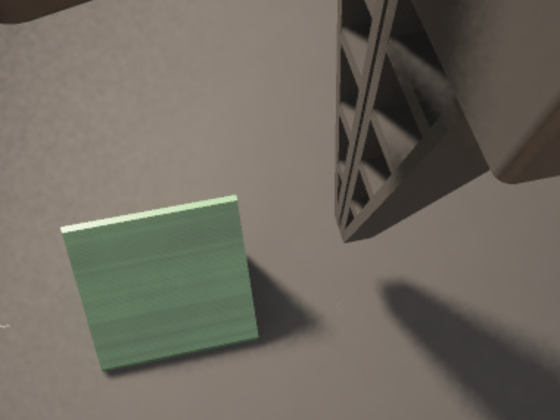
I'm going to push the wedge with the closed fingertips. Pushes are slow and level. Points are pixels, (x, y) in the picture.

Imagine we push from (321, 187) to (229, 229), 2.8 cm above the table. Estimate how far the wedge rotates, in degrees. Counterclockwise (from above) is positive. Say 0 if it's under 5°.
0
